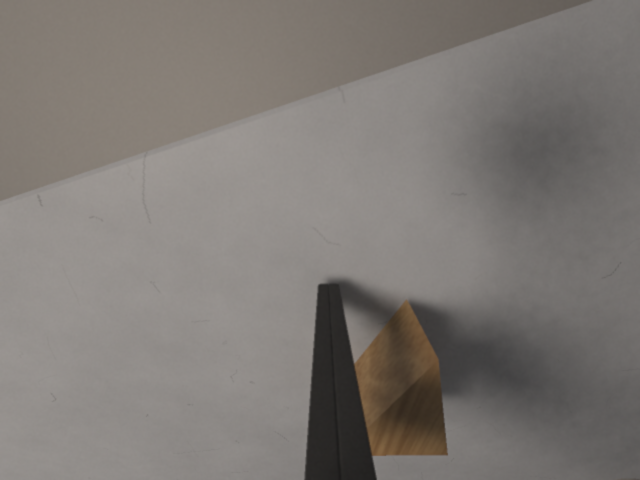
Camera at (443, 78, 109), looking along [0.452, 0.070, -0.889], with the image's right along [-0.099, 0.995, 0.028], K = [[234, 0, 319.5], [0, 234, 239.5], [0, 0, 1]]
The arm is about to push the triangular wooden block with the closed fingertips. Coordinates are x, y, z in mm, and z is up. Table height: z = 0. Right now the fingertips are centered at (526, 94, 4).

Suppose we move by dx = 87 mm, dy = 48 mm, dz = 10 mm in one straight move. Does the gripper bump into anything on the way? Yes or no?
Yes
